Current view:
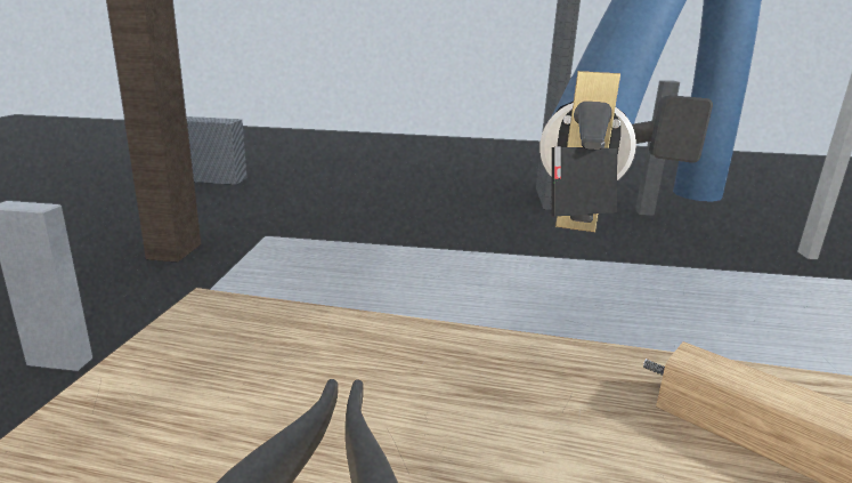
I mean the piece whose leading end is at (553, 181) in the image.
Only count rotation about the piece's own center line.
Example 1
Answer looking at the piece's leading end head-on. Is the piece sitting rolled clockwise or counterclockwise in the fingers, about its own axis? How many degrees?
counterclockwise, 11.3 degrees
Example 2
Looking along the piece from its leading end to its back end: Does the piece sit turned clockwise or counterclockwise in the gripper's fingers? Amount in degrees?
counterclockwise, 11.3 degrees
